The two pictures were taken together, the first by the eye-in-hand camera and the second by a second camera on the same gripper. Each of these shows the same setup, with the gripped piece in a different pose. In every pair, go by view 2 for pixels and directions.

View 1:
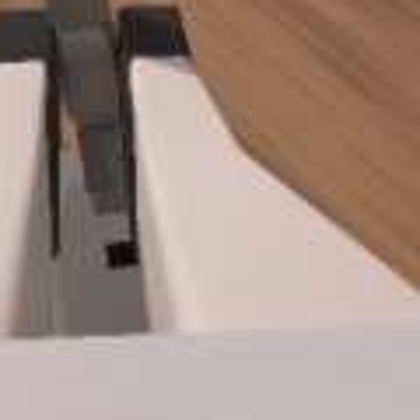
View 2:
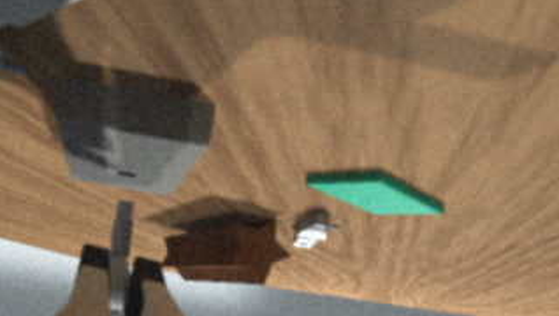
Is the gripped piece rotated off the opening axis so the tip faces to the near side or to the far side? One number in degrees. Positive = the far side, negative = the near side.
0
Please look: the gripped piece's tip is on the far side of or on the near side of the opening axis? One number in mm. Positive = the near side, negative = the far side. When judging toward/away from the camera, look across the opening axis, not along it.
-2.7
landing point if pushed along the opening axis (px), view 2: (129, 176)

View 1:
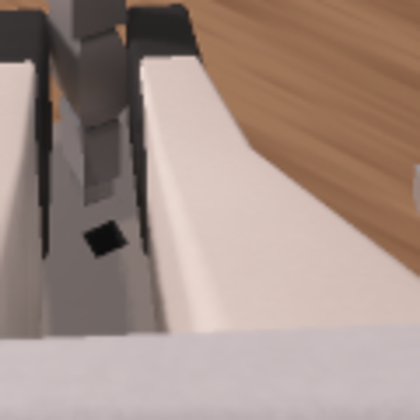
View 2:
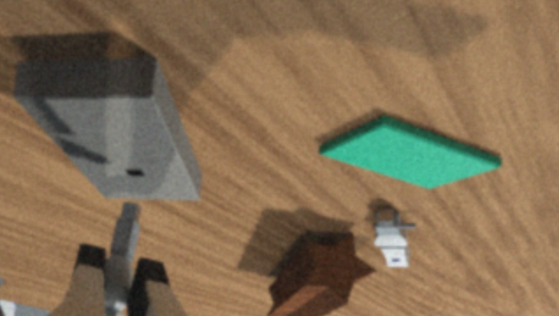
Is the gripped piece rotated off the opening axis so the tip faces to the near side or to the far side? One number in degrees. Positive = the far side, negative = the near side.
-1
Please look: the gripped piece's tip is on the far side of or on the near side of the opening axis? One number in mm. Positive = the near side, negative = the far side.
-1.5
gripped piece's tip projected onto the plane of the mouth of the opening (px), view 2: (136, 174)

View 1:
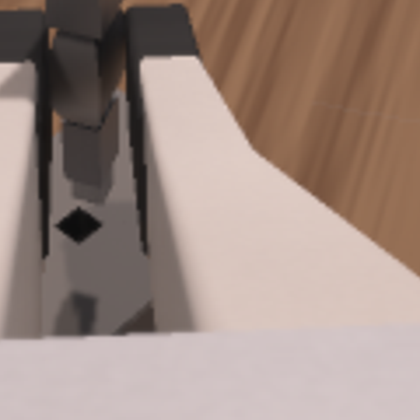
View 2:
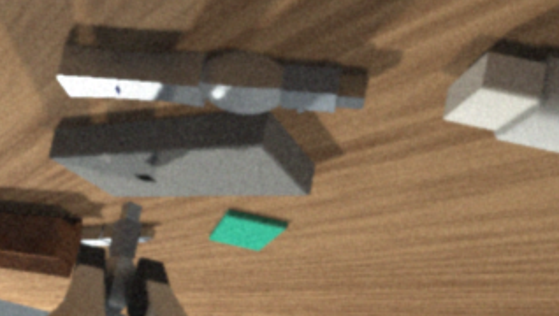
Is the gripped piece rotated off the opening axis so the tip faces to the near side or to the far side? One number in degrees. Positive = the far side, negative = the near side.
0
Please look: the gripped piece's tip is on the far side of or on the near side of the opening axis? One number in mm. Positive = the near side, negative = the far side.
2.2
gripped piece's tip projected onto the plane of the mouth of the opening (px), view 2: (139, 174)

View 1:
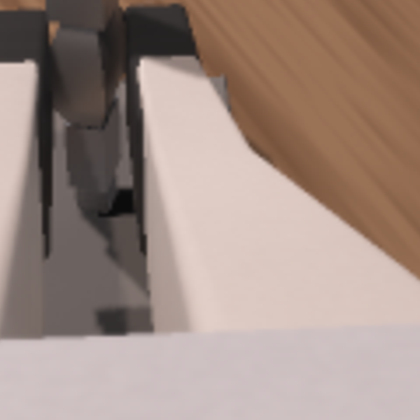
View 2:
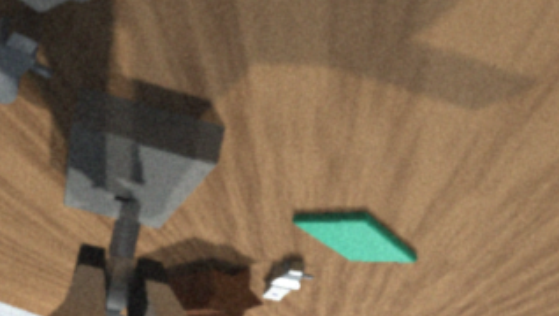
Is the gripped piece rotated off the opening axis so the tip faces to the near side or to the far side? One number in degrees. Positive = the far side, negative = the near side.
-5
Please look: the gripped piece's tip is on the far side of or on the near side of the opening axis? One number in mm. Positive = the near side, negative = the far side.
-0.2
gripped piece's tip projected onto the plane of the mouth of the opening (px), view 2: (132, 201)

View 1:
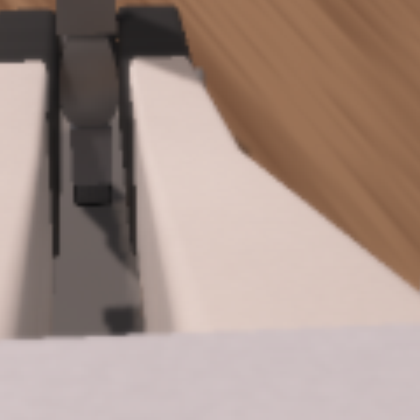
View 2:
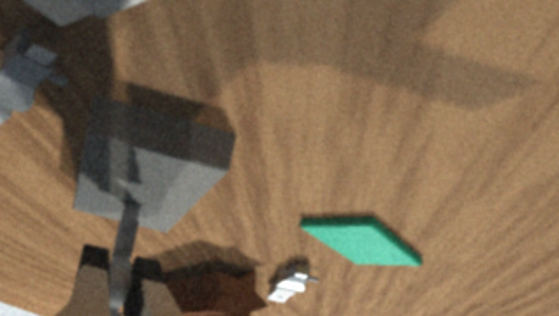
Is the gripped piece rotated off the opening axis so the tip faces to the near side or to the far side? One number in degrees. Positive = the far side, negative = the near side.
0
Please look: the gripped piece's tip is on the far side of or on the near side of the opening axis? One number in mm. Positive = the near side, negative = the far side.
0.0
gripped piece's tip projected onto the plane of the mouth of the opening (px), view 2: (132, 204)

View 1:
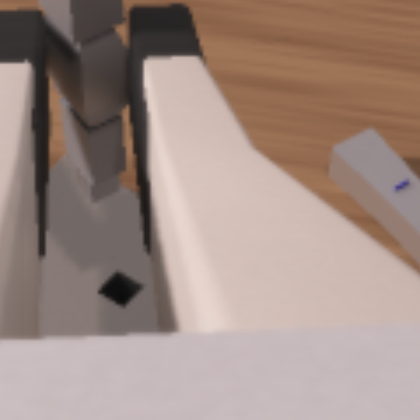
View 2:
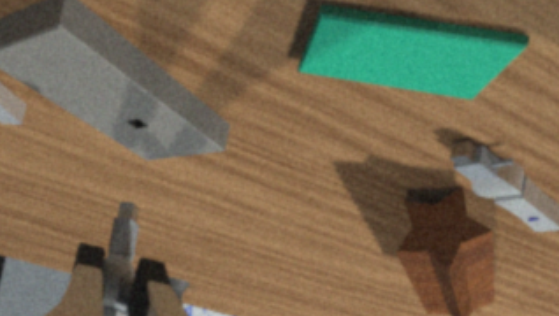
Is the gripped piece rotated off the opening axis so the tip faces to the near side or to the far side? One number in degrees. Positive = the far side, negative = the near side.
1
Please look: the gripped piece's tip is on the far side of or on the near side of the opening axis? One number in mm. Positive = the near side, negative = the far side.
1.1
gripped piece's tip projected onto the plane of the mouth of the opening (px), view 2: (146, 124)
